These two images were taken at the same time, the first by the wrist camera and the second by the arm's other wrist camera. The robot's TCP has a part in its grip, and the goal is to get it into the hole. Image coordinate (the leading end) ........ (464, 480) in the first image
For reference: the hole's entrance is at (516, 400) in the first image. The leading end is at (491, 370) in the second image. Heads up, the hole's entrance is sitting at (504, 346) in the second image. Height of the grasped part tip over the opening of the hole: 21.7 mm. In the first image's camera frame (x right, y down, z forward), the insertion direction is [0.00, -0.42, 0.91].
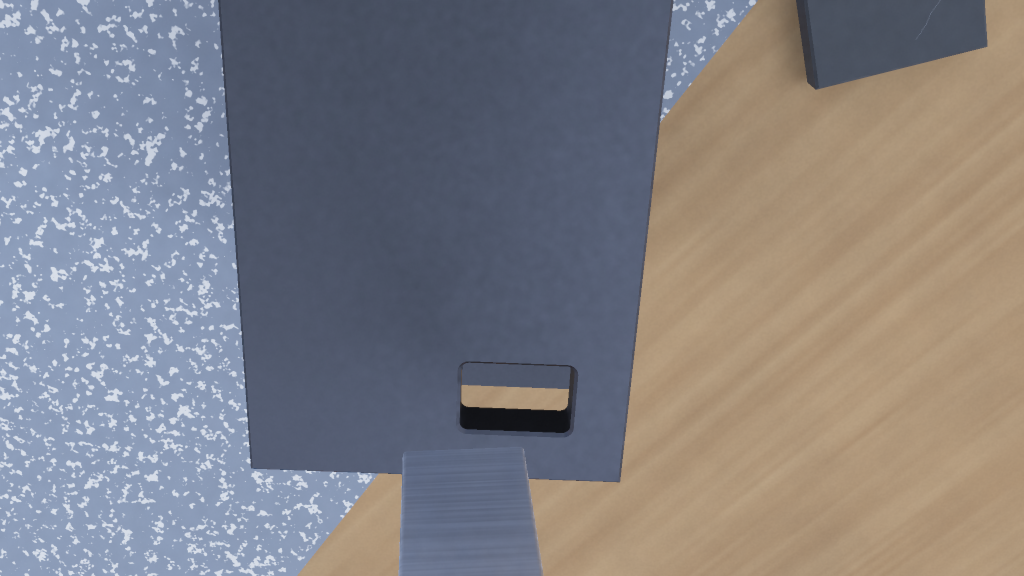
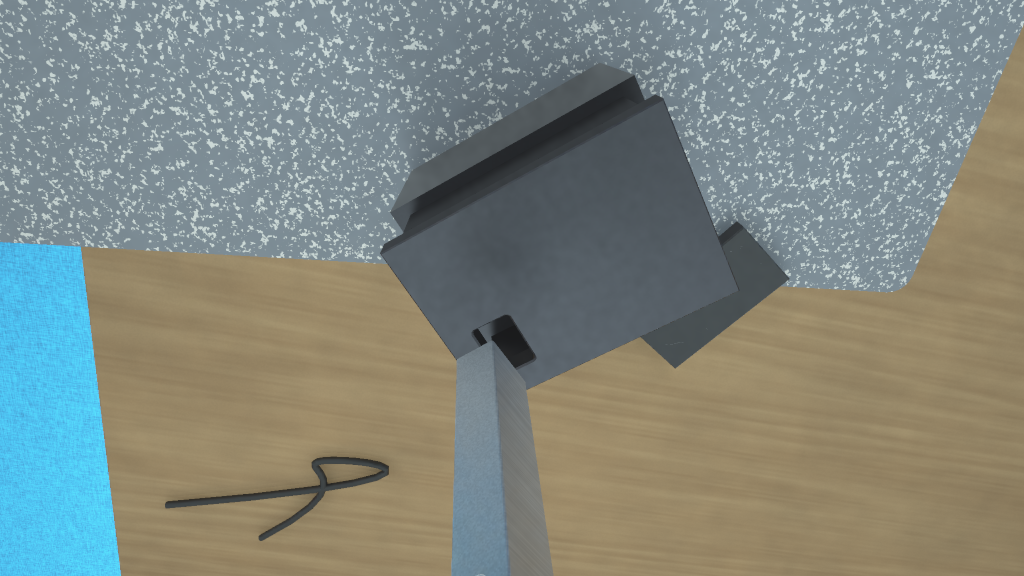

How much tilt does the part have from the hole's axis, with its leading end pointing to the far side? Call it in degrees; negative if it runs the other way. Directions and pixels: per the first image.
-0.1

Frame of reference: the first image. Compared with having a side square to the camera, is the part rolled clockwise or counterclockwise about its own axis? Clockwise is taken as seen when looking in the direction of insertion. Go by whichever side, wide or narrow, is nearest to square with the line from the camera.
Clockwise

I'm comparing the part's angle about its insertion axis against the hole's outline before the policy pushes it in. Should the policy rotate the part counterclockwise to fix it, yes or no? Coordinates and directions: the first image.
No.

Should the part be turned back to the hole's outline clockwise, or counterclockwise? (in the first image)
clockwise

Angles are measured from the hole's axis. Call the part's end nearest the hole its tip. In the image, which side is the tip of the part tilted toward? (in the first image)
Left

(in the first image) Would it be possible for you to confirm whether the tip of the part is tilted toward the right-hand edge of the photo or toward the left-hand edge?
It is tilted toward the left-hand edge.
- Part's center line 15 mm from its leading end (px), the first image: (468, 550)
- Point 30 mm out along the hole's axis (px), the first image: (518, 517)
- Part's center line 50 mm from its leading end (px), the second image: (502, 546)
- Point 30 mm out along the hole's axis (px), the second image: (507, 410)
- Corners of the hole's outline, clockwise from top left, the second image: (471, 332), (507, 314), (536, 359), (500, 375)
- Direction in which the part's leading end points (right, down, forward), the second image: [-0.07, -0.49, 0.87]
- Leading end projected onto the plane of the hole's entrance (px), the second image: (491, 327)
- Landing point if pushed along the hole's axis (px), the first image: (469, 399)

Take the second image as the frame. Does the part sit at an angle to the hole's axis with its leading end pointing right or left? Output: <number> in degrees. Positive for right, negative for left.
-1.9
